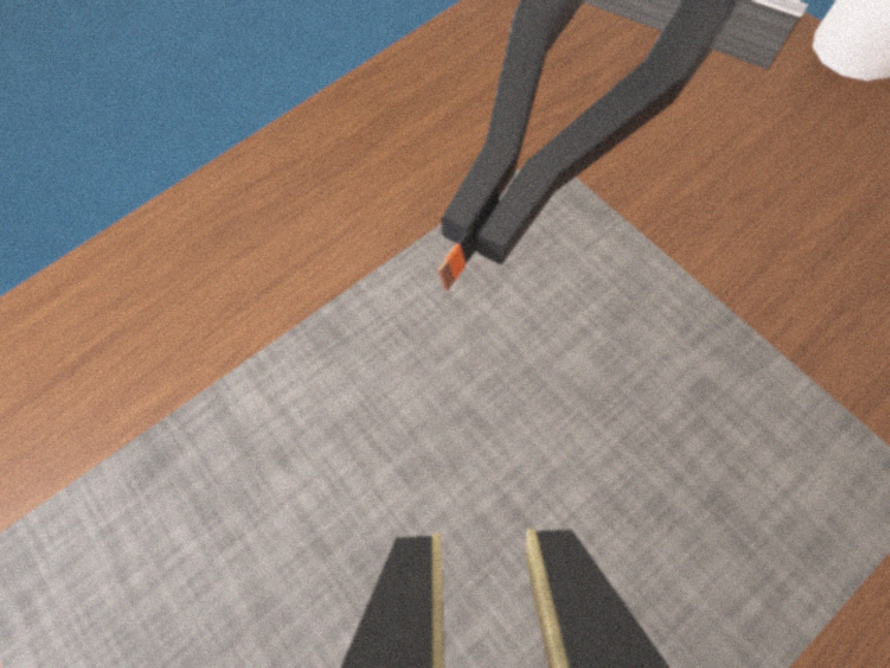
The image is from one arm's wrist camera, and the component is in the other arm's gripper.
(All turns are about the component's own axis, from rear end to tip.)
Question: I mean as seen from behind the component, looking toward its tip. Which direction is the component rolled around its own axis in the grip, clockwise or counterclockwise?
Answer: clockwise
